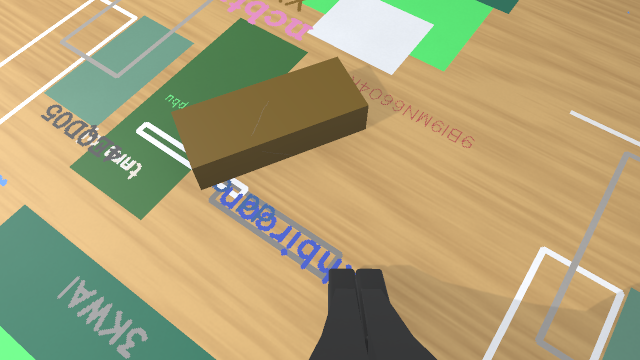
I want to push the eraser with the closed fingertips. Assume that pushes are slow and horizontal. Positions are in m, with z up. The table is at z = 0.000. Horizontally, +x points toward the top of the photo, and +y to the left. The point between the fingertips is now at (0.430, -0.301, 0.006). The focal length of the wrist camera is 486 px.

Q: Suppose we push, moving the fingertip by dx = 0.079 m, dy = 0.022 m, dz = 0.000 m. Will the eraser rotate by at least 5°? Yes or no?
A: Yes

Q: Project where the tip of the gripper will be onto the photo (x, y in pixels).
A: (283, 69)

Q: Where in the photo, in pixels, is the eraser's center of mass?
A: (271, 120)

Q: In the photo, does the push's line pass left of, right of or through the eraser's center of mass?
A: Right of it

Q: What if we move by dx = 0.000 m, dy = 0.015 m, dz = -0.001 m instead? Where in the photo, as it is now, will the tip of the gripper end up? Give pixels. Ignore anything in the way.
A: (299, 291)

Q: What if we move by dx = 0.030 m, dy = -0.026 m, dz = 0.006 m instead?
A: (443, 181)
